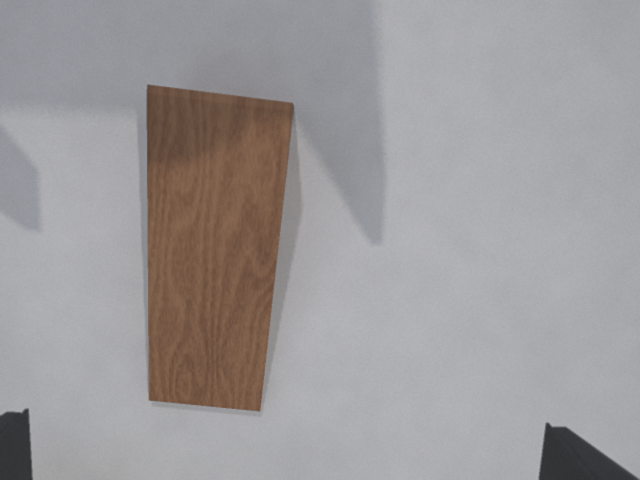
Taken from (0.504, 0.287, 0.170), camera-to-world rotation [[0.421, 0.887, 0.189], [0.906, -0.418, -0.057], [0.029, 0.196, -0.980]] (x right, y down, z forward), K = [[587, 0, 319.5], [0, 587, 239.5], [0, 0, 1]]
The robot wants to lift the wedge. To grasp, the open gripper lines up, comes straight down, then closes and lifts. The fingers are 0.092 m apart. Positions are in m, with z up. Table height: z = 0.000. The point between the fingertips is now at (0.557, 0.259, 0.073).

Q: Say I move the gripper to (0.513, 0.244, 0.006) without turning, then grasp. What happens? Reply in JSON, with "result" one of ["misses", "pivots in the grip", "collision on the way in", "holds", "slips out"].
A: {"result": "holds"}

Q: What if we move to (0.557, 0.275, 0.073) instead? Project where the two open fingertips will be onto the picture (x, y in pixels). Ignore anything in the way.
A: (112, 418) and (621, 431)

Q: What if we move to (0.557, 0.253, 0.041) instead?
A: (70, 388) and (461, 399)
